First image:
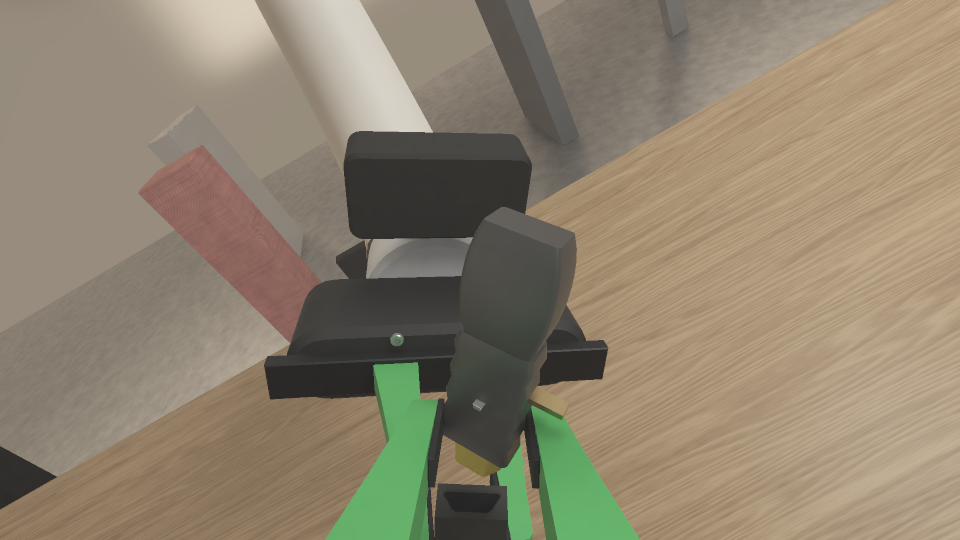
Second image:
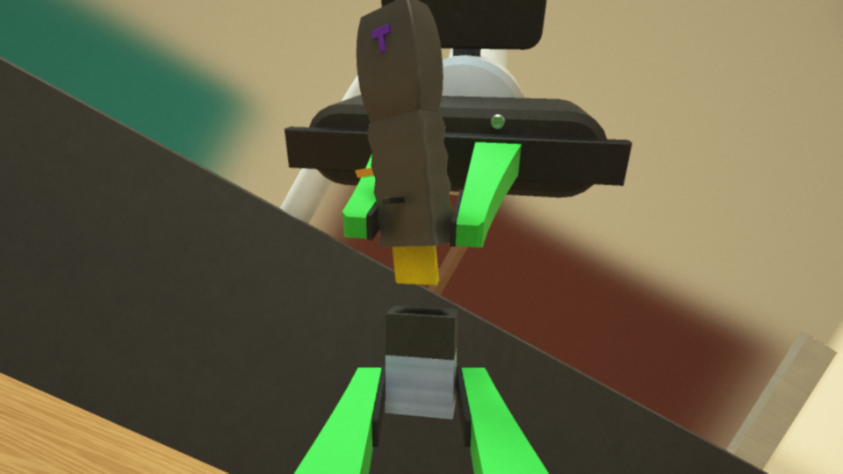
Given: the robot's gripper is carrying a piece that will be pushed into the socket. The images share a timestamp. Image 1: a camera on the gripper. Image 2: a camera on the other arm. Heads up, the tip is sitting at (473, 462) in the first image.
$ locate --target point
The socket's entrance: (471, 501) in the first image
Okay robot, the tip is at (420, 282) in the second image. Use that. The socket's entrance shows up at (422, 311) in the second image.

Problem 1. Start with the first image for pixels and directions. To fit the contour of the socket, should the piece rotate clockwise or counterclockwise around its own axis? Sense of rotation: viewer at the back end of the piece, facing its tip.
Counterclockwise

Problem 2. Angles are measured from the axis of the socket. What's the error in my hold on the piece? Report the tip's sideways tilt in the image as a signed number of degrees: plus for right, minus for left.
-7°

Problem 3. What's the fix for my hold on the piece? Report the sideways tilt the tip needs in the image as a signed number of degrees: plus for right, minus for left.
7°

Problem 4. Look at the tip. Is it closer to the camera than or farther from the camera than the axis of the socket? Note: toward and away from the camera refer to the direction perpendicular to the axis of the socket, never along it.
Farther

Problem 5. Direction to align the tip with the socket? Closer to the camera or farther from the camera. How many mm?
Closer, 4 mm

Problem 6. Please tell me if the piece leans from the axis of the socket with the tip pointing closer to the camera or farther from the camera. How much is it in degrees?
Closer, 1°

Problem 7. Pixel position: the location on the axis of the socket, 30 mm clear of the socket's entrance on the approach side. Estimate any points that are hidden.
(477, 406)

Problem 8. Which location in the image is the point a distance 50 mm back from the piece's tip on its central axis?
(517, 276)

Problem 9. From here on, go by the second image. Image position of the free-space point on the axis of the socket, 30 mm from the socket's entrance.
(424, 184)

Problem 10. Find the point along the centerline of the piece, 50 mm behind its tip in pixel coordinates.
(398, 57)

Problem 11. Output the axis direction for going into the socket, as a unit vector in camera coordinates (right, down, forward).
[-0.02, 1.00, 0.09]

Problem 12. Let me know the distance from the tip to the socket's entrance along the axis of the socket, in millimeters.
8 mm

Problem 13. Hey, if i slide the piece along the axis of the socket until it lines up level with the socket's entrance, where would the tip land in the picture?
(420, 315)

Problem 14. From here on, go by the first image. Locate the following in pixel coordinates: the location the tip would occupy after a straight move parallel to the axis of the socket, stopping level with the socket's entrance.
(472, 484)
